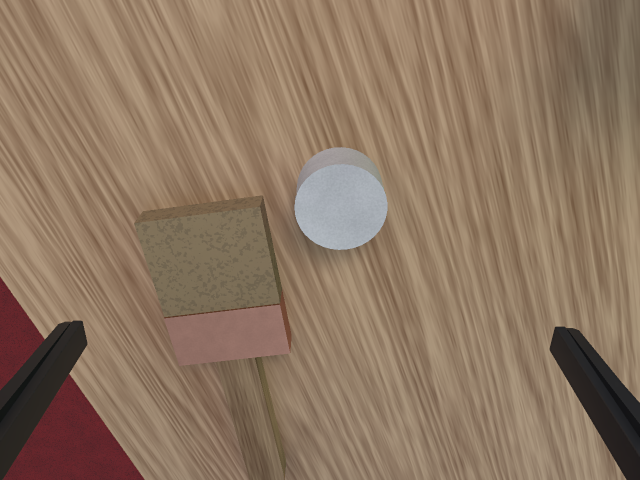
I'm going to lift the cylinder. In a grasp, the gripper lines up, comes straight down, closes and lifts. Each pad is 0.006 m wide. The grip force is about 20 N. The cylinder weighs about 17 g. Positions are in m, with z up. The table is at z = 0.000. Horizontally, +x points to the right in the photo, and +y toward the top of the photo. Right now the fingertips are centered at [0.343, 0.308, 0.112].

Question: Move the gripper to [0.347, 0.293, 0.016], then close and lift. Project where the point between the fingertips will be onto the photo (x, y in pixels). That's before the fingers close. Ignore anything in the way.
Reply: [329, 217]

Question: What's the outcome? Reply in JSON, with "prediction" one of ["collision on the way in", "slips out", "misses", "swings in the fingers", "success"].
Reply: {"prediction": "success"}
